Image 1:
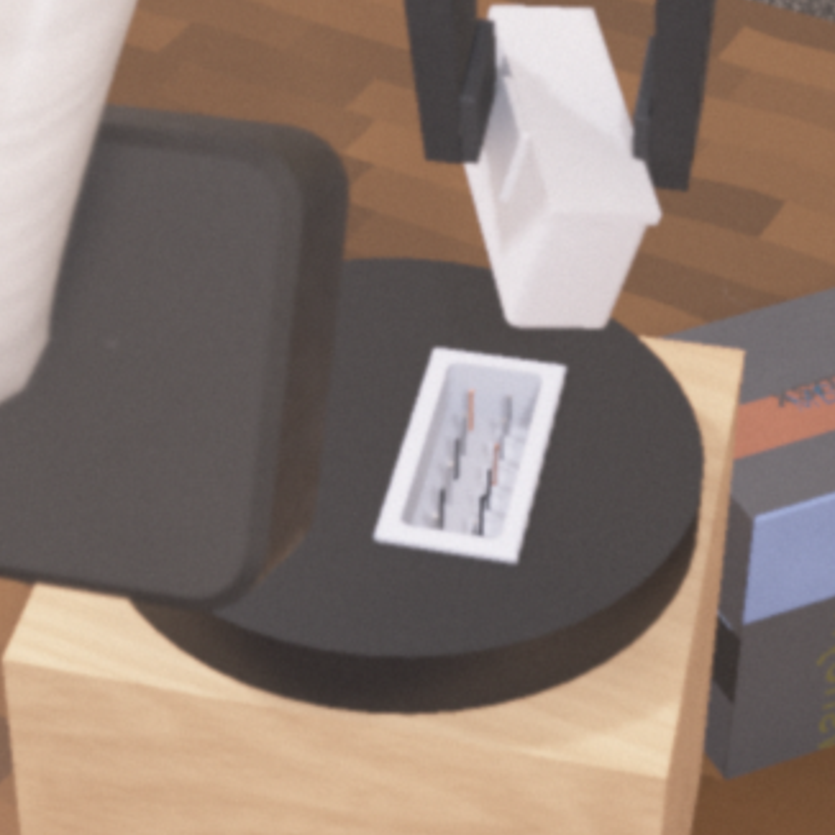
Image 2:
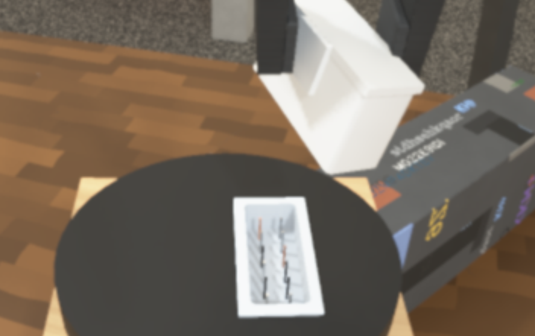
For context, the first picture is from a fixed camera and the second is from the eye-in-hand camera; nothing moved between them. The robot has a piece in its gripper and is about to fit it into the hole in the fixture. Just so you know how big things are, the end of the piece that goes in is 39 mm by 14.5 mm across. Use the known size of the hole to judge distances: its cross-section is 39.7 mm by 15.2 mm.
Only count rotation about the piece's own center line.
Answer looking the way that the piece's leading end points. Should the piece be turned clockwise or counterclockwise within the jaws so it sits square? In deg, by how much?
Clockwise, 22°
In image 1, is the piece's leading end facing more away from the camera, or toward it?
Away
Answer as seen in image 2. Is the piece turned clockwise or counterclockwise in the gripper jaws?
Counterclockwise
